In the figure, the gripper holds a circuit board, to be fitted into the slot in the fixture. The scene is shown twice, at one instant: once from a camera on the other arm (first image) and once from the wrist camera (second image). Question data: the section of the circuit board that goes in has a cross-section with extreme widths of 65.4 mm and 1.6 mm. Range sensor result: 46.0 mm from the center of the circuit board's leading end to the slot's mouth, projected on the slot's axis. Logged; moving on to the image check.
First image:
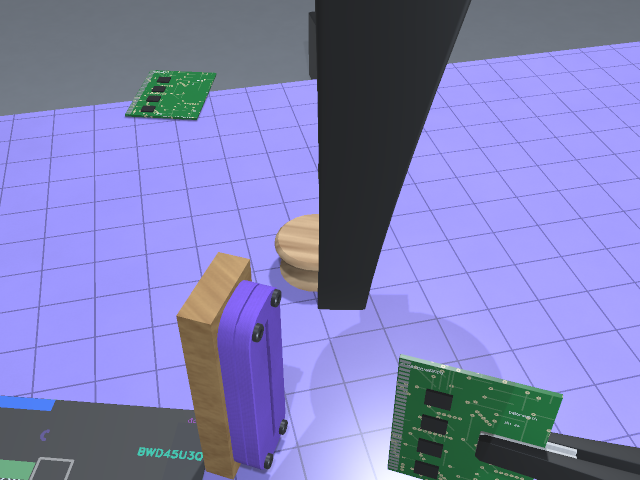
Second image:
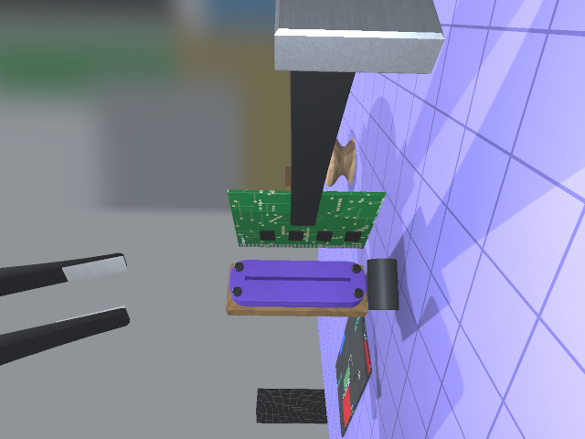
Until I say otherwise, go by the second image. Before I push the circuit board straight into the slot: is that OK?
Yes. It's lined up and straight, so guide it straight in.
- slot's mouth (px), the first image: [270, 383]
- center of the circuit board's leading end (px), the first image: [393, 416]
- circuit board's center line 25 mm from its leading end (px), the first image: [464, 435]
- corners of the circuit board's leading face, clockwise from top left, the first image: [400, 356], [388, 464], [387, 467], [398, 359]
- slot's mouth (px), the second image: [297, 279]
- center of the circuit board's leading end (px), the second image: [301, 246]
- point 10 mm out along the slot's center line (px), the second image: [298, 272]
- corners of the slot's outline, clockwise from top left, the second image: [245, 276], [349, 277], [350, 281], [245, 280]
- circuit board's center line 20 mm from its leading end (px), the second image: [303, 228]
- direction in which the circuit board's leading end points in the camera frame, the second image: [-0.02, 0.50, 0.87]
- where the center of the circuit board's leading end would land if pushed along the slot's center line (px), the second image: [297, 279]
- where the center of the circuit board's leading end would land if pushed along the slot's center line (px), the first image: [270, 383]
